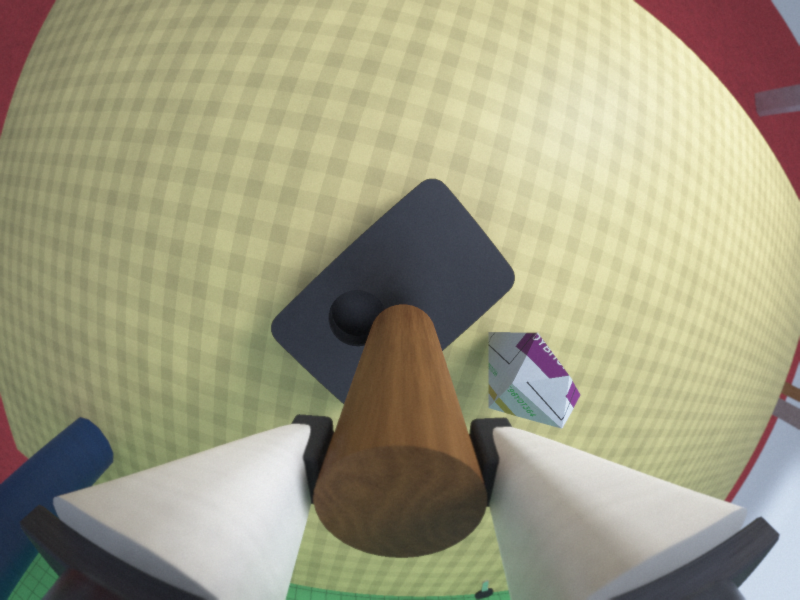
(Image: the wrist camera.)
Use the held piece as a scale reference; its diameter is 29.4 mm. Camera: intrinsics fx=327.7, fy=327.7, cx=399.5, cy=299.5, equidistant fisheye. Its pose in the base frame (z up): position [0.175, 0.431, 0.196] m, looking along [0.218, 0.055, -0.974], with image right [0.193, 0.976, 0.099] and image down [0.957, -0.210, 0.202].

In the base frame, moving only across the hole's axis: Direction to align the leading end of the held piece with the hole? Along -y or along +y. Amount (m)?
-y, 0.0203 m

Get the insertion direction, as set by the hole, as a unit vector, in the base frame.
[0.00, 0.00, -1.00]

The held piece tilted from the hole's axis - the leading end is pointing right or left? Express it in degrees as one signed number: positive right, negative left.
+6

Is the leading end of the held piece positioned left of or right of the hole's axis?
right

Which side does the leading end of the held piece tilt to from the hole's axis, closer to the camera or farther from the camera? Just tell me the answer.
farther

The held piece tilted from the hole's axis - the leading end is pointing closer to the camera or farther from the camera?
farther

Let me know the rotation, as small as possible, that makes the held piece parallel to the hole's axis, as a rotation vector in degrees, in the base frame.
[-6, 2, 0]

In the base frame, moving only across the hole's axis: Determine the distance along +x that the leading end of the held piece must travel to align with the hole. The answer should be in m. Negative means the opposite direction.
-0.0055

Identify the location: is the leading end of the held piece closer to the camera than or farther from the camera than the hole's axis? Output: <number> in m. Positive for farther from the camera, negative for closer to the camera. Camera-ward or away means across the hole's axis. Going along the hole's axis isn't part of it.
+0.0036

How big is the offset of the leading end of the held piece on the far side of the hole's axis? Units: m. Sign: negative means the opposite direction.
+0.0036

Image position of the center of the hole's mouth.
x=357, y=318

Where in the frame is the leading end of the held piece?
x=403, y=336

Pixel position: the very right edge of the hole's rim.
x=386, y=315

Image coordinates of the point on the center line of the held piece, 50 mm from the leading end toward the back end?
x=402, y=385

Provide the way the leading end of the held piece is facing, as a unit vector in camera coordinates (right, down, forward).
[0.01, -0.19, 0.98]

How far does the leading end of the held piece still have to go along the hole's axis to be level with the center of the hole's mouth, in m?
0.0273 m

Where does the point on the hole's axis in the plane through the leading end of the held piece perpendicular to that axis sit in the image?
x=355, y=334

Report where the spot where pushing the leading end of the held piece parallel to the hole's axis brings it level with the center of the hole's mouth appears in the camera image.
x=397, y=320
